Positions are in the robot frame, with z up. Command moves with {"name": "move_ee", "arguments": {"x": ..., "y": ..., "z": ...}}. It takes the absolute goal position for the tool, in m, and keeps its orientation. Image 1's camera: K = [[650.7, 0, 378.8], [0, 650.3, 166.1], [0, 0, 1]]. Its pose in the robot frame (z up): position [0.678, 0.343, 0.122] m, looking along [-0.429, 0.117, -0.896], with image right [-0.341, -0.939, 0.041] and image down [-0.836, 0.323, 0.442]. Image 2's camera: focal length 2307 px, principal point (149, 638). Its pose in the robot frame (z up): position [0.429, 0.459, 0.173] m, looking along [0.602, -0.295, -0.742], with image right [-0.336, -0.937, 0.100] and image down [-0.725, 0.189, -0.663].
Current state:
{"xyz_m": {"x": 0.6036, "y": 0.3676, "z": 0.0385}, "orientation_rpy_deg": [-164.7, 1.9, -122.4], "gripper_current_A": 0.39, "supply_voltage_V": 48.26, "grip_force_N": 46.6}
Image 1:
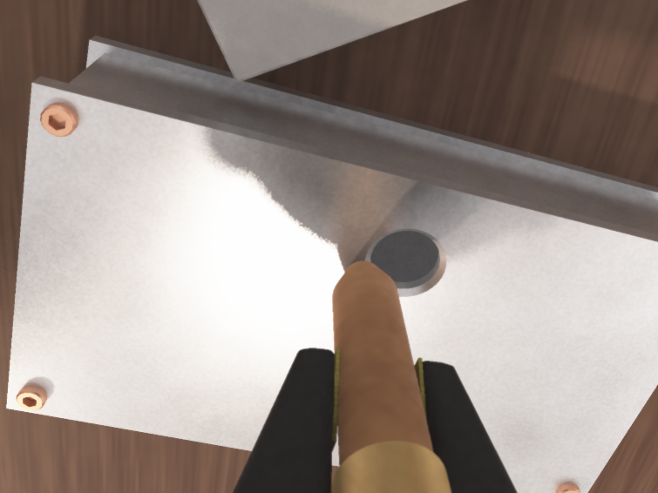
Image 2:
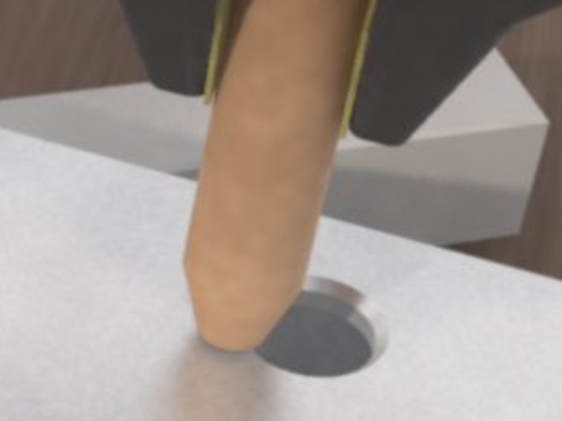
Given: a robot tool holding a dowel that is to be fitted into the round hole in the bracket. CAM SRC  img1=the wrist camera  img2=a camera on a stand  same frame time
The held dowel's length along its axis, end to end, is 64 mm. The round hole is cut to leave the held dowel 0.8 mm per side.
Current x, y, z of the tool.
{"x": 0.6036, "y": 0.3676, "z": 0.0385}
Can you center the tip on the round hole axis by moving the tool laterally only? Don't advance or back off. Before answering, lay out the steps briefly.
Now at {"x": 0.6036, "y": 0.3676, "z": 0.0385}
Move by {"x": -0.0007, "y": -0.0095, "z": 0.0000}
x: 0.6036 - 0.0007 = 0.6029
y: 0.3676 - 0.0095 = 0.3581
z: 0.0385 + 0.0000 = 0.0385
Final answer: {"name": "move_ee", "arguments": {"x": 0.6029, "y": 0.3581, "z": 0.0385}}
